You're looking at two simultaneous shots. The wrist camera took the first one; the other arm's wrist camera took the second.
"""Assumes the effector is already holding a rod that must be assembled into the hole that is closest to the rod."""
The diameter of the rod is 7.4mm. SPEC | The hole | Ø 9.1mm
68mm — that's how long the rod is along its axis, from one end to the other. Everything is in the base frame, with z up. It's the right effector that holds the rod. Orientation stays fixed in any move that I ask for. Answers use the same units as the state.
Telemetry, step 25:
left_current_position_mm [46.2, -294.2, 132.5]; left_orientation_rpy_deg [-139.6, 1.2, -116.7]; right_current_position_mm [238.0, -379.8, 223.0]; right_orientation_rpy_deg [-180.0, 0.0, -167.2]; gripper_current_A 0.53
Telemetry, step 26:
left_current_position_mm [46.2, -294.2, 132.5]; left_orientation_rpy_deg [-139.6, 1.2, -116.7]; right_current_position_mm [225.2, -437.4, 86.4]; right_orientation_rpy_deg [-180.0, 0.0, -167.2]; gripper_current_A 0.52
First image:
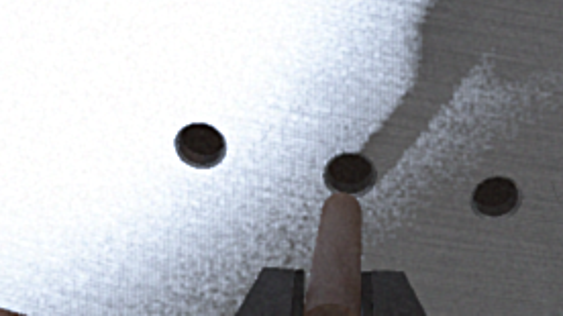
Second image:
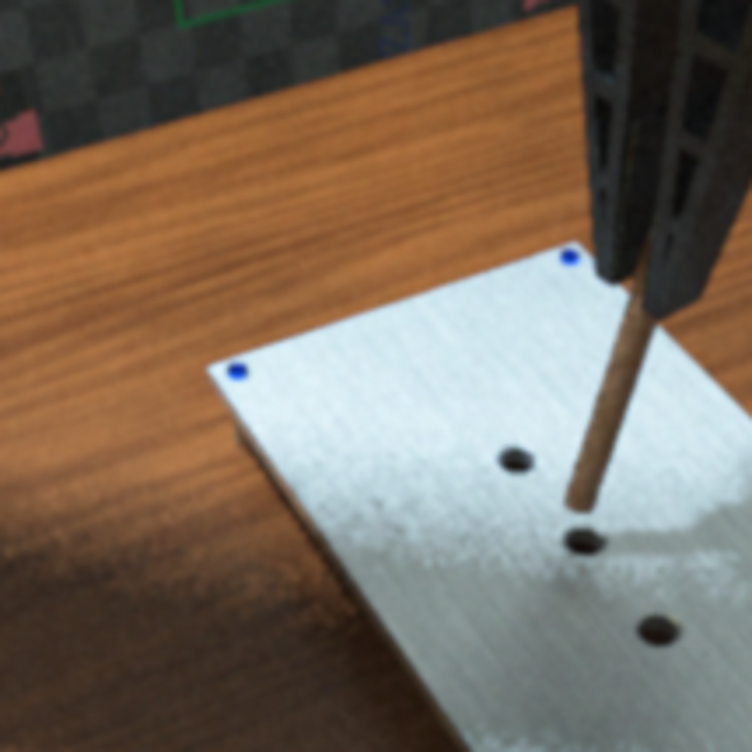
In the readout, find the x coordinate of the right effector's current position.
225.2

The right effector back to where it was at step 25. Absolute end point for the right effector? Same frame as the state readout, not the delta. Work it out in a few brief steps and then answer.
Now at [225.2, -437.4, 86.4]
Move by [12.8, 57.6, 136.6]
x: 225.2 + 12.8 = 238.0
y: -437.4 + 57.6 = -379.8
z: 86.4 + 136.6 = 223.0
Final answer: [238.0, -379.8, 223.0]

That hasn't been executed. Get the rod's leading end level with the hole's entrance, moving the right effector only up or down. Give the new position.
[225.2, -437.4, 75.3]

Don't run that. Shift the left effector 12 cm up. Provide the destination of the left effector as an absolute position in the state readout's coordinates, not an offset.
[46.2, -294.2, 252.5]

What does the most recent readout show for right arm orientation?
[-180.0, 0.0, -167.2]
